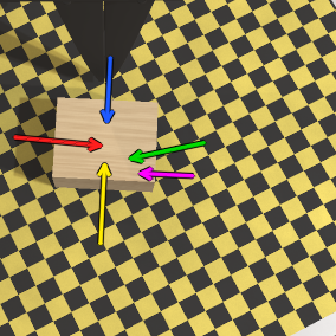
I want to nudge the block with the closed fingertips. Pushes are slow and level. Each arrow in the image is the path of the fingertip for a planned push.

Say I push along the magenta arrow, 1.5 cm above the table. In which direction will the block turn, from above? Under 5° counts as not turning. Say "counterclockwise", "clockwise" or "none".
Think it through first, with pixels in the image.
The push goes from [192, 175] to [141, 173].
In the image, it goes mostly left.
The center of mass is at [105, 145].
The push's line passes below the center of mass.
Pushing left, below the center of mass, turns it clockwise.
Answer: clockwise
